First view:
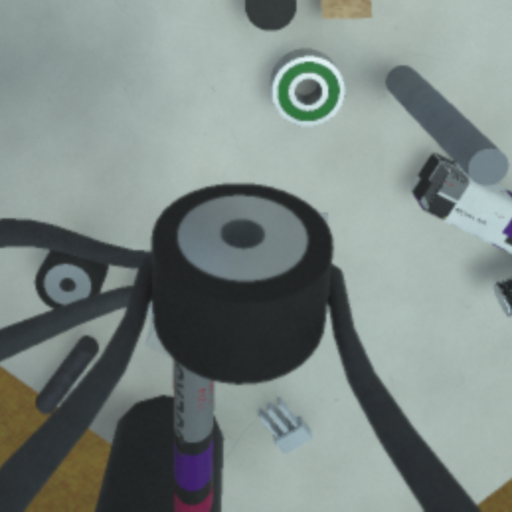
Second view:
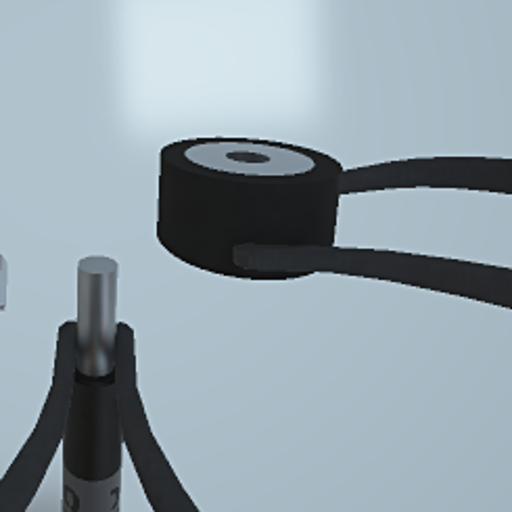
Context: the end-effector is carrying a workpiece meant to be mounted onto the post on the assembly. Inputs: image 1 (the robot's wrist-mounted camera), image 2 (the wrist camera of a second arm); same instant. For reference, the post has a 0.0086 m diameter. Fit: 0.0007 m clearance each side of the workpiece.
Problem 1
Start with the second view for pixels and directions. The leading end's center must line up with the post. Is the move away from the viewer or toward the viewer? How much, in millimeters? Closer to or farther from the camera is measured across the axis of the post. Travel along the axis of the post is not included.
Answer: 18.7 mm toward
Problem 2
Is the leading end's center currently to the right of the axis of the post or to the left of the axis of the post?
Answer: Right
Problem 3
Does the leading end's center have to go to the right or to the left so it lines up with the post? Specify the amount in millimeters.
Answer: 31.4 mm left
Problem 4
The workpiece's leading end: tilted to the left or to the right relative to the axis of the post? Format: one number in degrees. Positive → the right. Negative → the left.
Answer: 0
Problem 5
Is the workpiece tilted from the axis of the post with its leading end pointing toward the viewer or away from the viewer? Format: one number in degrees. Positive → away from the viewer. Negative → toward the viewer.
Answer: 0
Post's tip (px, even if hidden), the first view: (195, 216)
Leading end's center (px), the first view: (239, 308)
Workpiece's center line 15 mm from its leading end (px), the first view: (241, 254)
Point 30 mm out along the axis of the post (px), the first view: (196, 124)
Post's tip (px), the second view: (97, 264)
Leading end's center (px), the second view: (241, 241)
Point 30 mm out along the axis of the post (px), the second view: (101, 127)
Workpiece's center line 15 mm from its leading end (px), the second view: (245, 181)
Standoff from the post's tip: 0.2 mm
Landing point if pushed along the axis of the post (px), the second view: (240, 242)
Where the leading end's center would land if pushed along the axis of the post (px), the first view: (239, 309)
